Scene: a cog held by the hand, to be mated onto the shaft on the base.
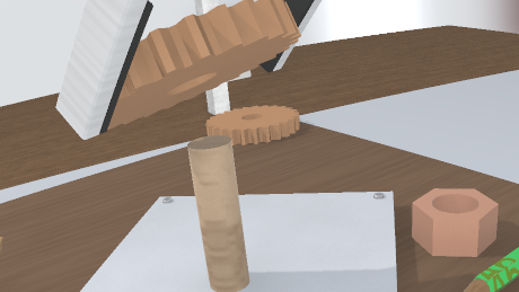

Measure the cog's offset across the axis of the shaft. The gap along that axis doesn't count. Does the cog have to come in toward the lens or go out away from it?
out

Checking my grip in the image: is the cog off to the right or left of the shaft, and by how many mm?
Left, 3 mm

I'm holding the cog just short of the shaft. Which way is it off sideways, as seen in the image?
Left.

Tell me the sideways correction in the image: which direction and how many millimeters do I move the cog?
Right, 3 mm

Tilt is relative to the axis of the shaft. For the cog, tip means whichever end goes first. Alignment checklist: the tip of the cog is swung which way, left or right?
right

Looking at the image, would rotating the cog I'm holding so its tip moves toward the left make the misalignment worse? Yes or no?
No

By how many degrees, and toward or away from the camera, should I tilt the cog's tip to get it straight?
18 degrees, away from the camera.
